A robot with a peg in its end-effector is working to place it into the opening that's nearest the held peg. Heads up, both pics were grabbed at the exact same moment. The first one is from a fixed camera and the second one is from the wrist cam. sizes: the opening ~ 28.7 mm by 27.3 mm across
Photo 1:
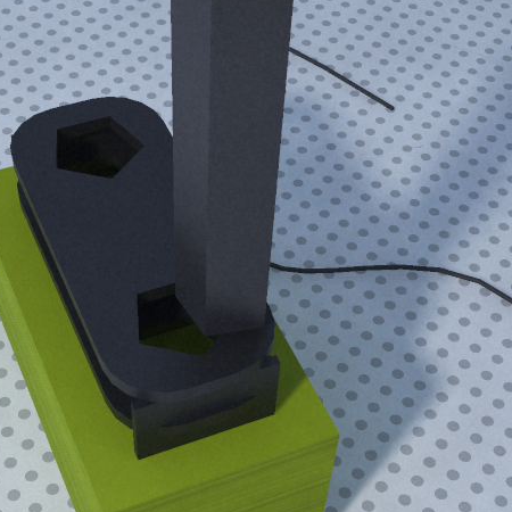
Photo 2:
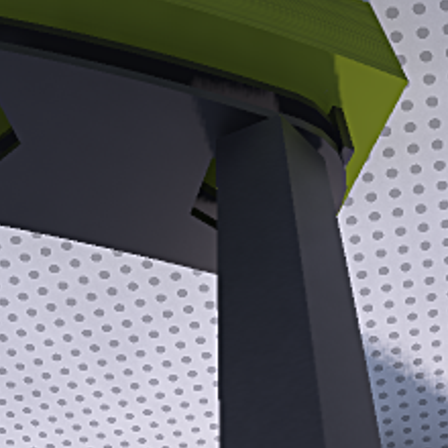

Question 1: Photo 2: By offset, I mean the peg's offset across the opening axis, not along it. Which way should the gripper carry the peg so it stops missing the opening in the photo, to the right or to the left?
It should carry it to the left.

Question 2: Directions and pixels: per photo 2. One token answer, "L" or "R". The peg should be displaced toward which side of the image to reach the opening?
L

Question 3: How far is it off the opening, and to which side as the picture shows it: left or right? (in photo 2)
5.8 mm to the right

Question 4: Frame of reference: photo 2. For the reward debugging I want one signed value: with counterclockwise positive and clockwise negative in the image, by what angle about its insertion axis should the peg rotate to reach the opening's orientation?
-26°

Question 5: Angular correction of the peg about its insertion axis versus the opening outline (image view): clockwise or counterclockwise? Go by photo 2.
clockwise

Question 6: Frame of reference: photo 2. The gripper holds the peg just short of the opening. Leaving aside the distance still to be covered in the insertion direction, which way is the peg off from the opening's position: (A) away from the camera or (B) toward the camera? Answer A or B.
B
